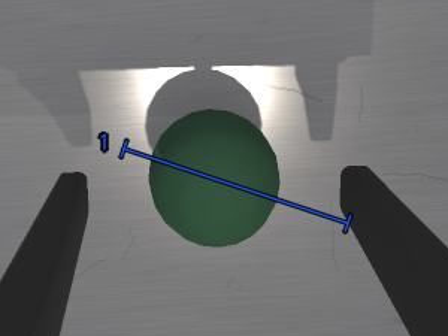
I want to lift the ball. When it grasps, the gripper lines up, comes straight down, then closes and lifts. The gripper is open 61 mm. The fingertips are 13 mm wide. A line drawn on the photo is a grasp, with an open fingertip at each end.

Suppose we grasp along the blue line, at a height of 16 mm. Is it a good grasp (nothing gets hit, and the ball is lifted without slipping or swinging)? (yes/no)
yes
